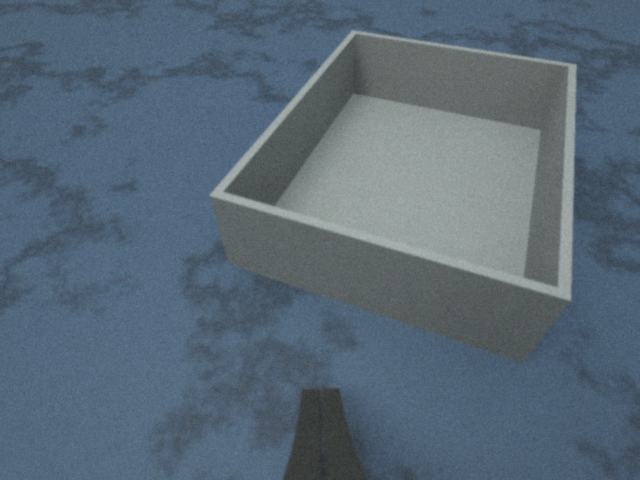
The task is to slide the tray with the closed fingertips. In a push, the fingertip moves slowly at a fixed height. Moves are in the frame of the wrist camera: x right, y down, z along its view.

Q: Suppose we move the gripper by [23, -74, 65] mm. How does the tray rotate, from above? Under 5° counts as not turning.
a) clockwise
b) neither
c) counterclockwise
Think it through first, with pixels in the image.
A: The push goes from [320, 398] to [365, 208].
In the image, it goes mostly up.
The center of mass is at [414, 167]. Projected to the push's height, it's at [412, 176].
The push's line passes left of the center of mass.
Pushing up, left of the center of mass, turns it clockwise.
Answer: a

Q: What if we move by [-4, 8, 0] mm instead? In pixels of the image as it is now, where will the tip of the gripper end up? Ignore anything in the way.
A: [311, 420]

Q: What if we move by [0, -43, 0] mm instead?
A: [320, 280]

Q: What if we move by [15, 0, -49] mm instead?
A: [383, 475]
